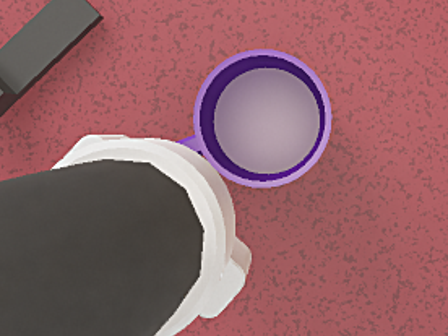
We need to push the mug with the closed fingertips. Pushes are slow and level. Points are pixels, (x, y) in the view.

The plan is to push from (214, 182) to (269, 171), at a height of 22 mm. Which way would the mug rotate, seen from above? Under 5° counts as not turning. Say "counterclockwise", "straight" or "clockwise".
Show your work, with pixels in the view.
In the view, it goes mostly right.
The center of mass is at (256, 123).
The push's line passes below the center of mass.
Pushing right, below the center of mass, turns it counterclockwise.
Answer: counterclockwise
